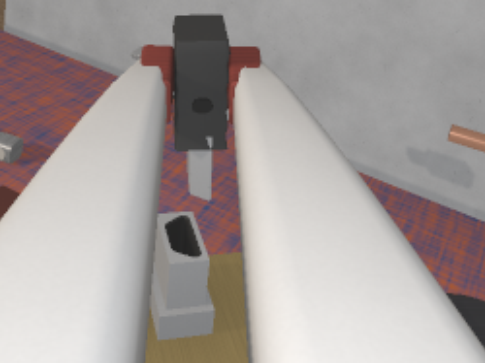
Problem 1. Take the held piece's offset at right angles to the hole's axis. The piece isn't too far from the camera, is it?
No, it isn't.
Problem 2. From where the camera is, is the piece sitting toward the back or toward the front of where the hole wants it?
front
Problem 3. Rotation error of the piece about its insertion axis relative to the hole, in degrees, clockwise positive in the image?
+9
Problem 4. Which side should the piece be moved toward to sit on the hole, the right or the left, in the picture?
left
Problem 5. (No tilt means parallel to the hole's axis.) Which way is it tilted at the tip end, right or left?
right
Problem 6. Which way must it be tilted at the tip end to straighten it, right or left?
left
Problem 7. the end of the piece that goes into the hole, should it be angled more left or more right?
left
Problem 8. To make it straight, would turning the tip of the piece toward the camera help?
Yes
